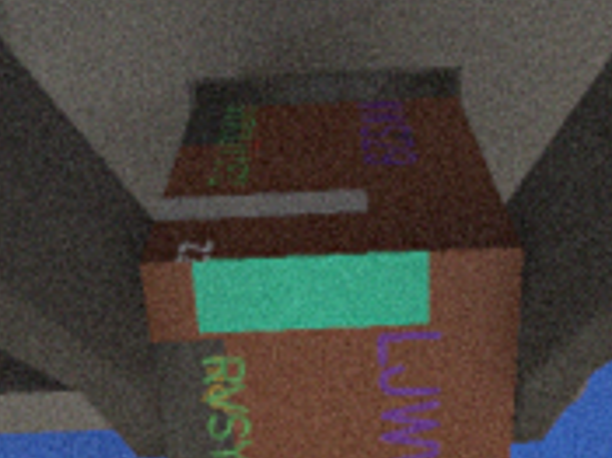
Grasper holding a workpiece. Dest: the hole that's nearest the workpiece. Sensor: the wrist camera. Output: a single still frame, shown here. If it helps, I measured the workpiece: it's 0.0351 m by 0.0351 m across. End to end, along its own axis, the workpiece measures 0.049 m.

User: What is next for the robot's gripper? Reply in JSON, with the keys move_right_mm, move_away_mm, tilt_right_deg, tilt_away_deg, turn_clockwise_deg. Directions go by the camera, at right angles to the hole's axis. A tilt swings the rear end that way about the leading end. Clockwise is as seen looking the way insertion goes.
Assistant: {"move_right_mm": 0.0, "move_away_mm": 0.0, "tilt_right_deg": 0, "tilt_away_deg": 0, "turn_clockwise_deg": 0}

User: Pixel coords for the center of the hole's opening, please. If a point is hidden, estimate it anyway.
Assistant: (328, 202)

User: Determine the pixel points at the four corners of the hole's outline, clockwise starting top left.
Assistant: (193, 85), (454, 73), (449, 306), (217, 316)

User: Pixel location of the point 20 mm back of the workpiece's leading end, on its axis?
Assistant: (332, 289)

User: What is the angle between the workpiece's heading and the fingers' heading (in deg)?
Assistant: 55

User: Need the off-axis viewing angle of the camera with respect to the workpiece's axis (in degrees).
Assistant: 23

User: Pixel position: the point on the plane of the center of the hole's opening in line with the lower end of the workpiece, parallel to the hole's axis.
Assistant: (328, 202)

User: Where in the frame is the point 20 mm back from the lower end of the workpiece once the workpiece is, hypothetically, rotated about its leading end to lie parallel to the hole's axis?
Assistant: (332, 289)

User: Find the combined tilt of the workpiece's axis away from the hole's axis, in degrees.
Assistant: 0
